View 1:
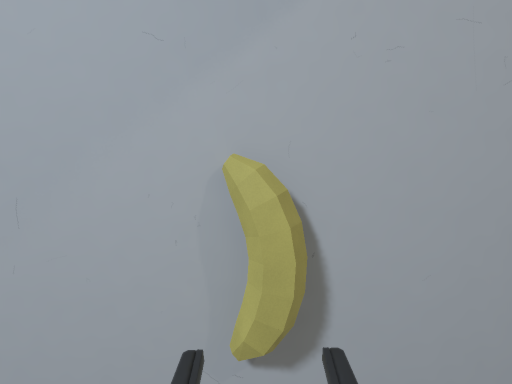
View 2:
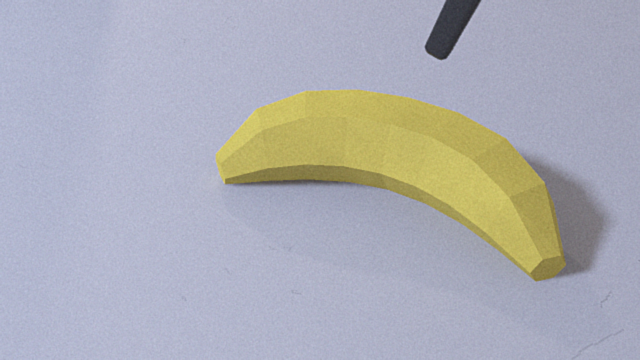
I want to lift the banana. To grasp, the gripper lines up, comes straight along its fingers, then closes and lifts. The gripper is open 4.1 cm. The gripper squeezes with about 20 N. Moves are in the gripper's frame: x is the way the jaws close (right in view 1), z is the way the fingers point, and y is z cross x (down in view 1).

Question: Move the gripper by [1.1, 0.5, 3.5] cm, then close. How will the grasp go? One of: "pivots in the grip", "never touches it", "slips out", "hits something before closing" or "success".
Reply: never touches it

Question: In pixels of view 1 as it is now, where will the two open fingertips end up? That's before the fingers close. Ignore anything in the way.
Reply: [240, 298] and [327, 296]

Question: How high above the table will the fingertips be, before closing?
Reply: 3.7 cm

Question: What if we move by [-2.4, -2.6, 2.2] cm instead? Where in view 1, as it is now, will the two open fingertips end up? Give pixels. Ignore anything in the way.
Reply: [147, 257] and [251, 255]

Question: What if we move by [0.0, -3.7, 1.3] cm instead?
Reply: [201, 241] and [319, 238]

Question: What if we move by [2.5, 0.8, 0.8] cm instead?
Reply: [275, 352] and [383, 350]

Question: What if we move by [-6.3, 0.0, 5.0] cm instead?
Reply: [100, 272] and [179, 271]

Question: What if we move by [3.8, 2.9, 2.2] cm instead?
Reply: [301, 357] and [392, 356]

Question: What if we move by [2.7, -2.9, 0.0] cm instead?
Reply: [281, 283] and [412, 281]
